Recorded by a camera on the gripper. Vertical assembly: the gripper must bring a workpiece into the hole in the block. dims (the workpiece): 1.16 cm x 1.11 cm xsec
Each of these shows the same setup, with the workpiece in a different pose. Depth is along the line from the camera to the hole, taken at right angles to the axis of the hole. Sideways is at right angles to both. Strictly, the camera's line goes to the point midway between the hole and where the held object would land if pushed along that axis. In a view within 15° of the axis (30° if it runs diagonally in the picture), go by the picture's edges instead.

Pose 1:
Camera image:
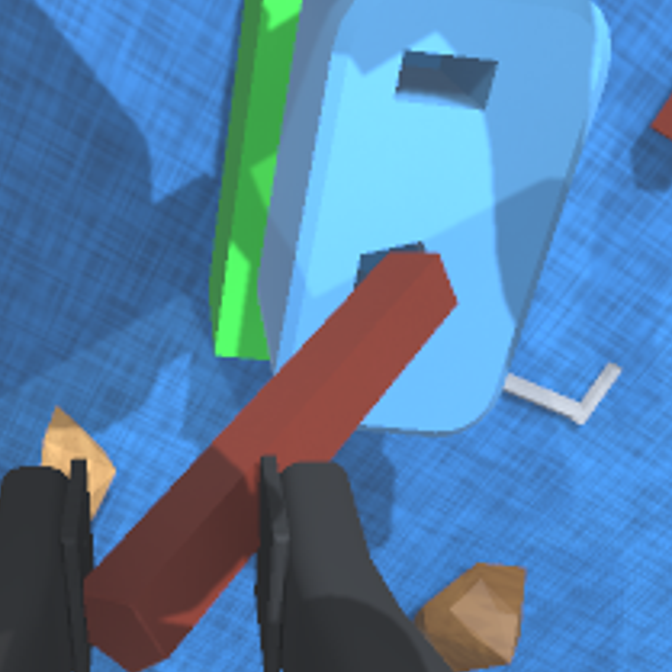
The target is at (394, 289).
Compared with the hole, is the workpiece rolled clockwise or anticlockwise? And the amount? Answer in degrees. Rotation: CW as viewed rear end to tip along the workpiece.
anticlockwise, 1.3 deg
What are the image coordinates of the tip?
(417, 287)
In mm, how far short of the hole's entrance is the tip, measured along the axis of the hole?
5 mm

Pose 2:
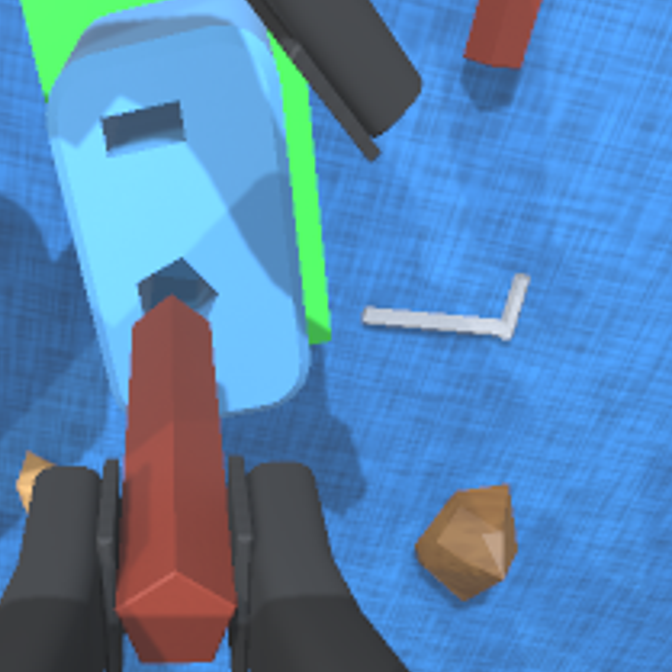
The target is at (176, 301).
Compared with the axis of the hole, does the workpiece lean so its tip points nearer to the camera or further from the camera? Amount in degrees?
further, 0.4 deg
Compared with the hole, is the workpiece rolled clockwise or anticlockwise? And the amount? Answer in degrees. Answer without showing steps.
anticlockwise, 7.8 deg
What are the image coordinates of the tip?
(171, 334)
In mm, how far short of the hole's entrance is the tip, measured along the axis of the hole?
18 mm

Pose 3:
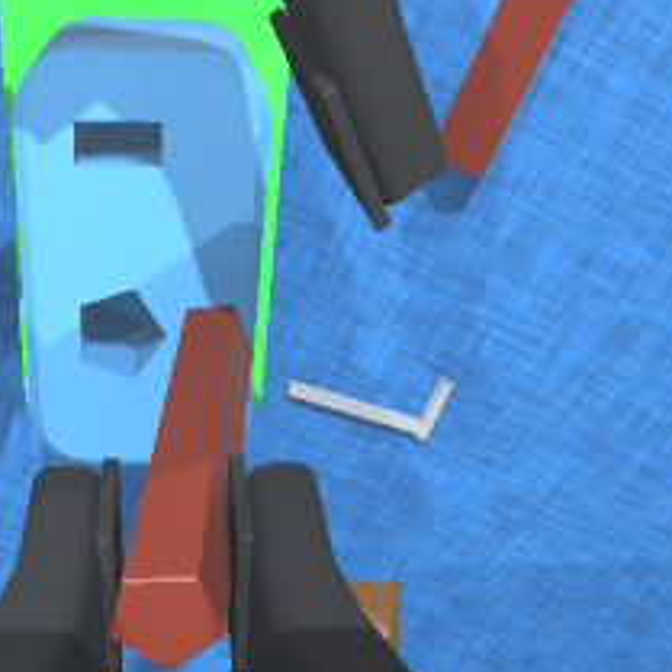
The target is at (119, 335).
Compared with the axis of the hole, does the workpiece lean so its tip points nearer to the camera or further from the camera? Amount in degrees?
nearer, 1.3 deg
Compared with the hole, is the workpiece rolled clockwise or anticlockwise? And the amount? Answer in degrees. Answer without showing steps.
clockwise, 11.2 deg
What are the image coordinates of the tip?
(213, 339)
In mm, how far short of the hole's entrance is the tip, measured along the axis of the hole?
1 mm

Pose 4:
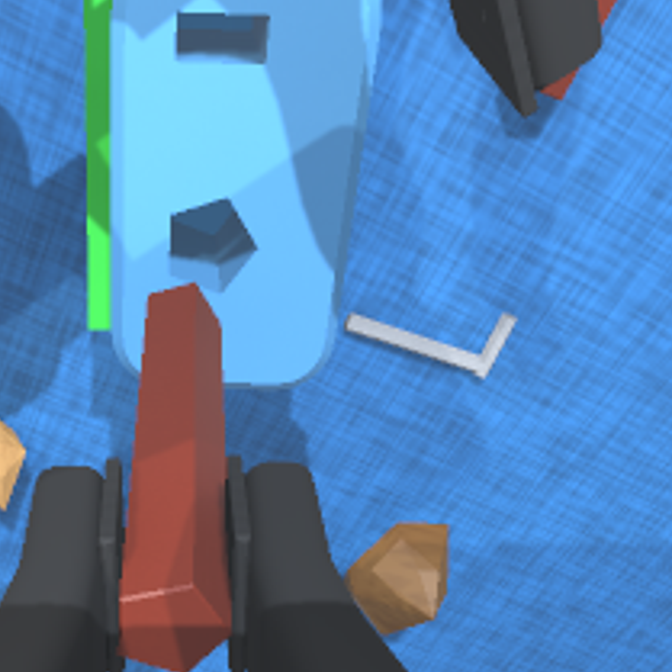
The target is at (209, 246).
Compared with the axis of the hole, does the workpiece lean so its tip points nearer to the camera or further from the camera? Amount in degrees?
nearer, 2.4 deg
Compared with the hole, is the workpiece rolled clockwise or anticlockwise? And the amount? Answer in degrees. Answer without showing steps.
clockwise, 1.2 deg
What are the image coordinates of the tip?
(179, 319)
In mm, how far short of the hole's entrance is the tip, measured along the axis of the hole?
4 mm

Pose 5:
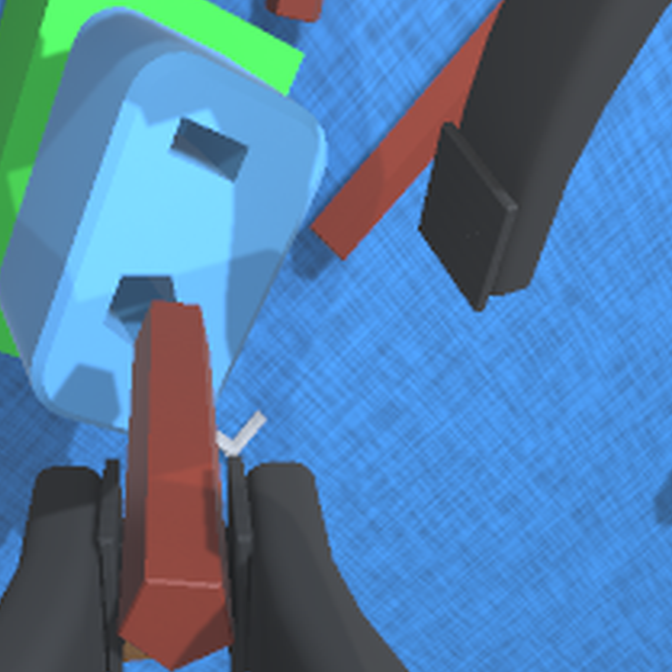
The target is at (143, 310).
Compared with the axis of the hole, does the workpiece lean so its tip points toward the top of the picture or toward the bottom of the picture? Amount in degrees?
down, 1.7 deg
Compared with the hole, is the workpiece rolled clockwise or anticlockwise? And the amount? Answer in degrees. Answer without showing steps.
anticlockwise, 0.8 deg
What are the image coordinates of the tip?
(173, 334)
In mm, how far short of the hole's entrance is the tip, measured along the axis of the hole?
19 mm

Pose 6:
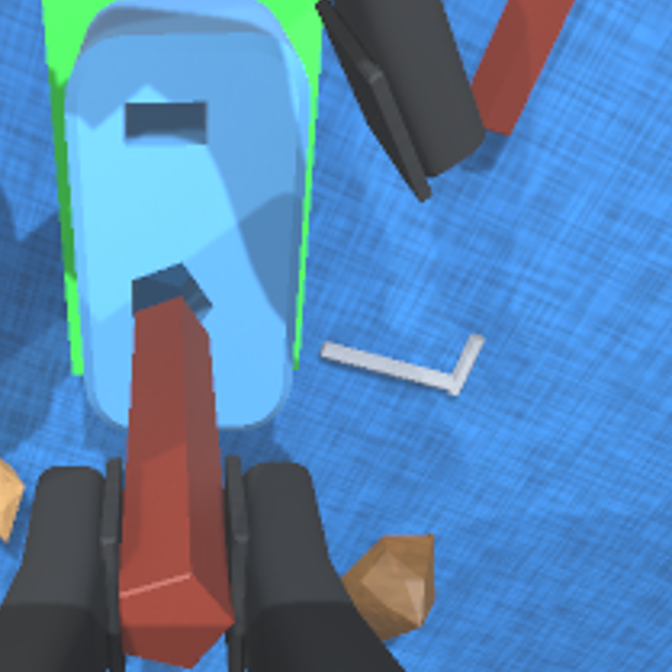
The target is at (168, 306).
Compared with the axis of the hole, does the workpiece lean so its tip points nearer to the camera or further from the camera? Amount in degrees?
0.0 deg
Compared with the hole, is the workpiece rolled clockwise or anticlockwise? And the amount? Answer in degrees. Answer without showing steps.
0.0 deg
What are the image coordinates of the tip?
(168, 334)
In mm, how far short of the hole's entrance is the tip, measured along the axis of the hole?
12 mm

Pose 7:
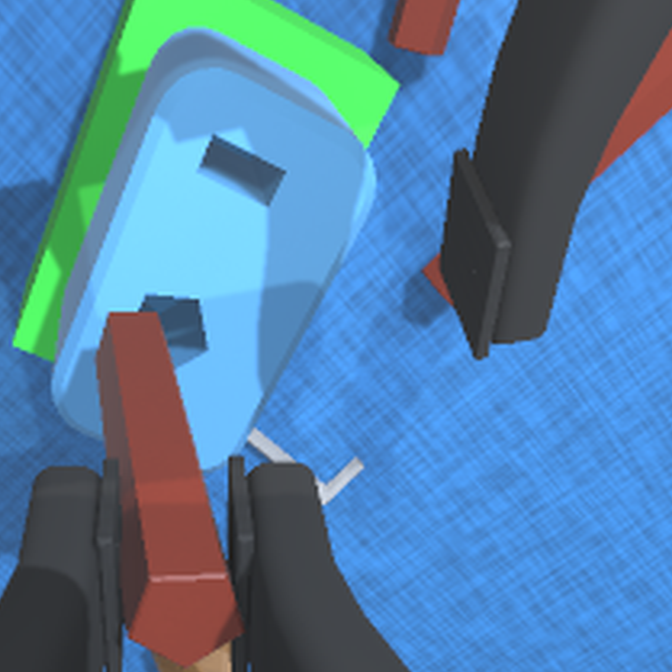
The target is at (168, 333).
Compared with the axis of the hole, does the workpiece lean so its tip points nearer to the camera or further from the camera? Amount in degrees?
further, 0.8 deg
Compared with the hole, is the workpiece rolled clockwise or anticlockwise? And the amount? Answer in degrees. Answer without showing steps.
anticlockwise, 5.7 deg
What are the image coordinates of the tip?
(132, 344)
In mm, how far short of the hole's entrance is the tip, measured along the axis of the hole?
10 mm

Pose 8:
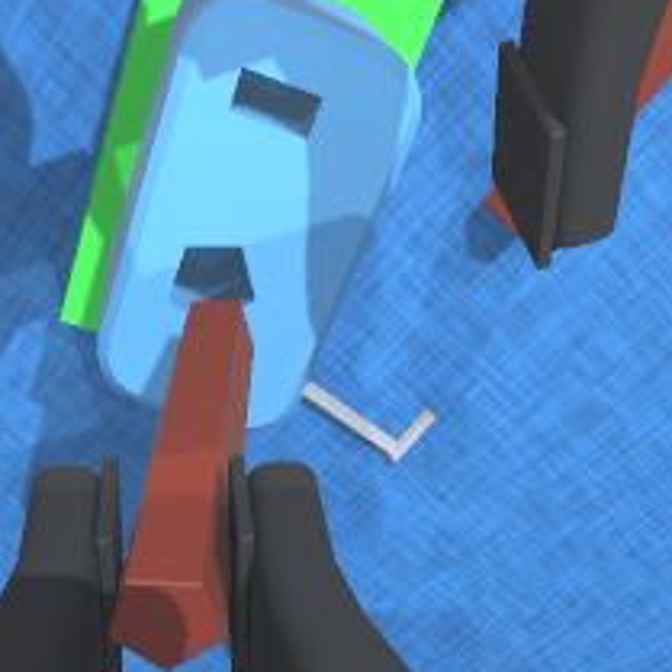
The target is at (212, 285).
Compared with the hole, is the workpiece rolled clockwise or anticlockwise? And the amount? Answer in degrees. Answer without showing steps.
anticlockwise, 1.8 deg
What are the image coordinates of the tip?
(216, 333)
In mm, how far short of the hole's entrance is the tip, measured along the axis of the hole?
9 mm
